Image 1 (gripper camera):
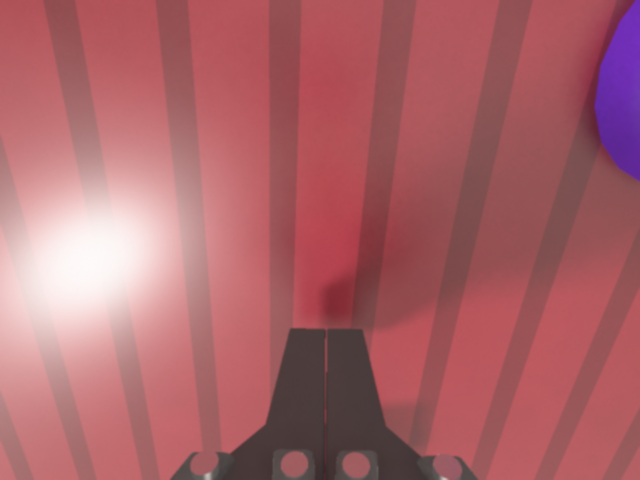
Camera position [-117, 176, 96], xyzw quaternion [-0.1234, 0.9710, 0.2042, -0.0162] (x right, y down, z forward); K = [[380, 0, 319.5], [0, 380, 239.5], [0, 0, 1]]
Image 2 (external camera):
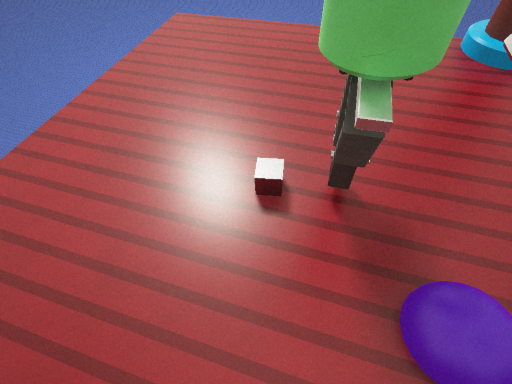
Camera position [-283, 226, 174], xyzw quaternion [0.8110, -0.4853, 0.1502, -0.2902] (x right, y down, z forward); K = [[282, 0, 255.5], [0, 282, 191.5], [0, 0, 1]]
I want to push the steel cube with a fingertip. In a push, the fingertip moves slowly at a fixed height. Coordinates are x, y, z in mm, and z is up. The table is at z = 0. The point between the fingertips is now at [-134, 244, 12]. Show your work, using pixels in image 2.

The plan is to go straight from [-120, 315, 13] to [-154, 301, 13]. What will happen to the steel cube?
Center of mass: [269, 177]
Path: [264, 136] to [259, 168]
Looking along the push, its line passes 8 mm right of the center of mass.
Pushing on the right turns it counterclockwise.
Answer: It slides, and turns counterclockwise by about 30° (seen from above).
